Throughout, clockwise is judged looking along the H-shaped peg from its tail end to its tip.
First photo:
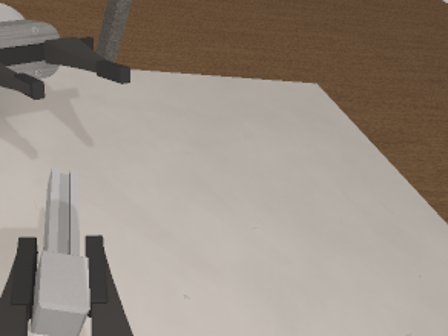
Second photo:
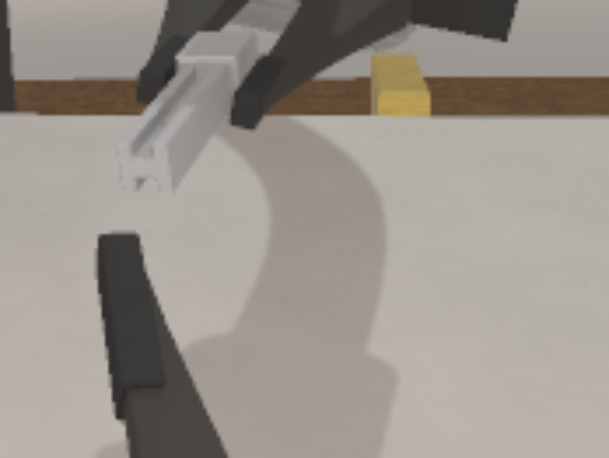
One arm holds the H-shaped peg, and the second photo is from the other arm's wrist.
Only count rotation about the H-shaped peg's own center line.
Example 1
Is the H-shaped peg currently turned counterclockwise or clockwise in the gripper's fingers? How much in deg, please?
15 degrees clockwise
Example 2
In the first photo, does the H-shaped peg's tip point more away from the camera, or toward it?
Away
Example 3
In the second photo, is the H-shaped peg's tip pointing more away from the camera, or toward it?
Toward
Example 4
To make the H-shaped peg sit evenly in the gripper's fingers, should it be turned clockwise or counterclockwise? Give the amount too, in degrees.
15 degrees counterclockwise
